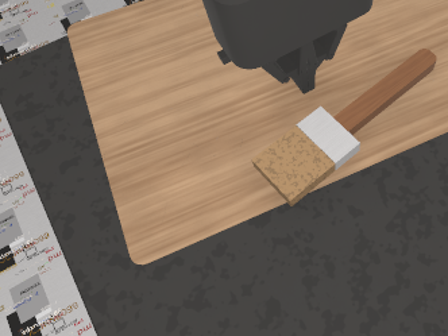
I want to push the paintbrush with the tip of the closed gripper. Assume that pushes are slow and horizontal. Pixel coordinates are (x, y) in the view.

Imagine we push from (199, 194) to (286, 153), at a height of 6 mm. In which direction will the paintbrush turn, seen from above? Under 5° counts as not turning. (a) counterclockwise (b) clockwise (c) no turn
c
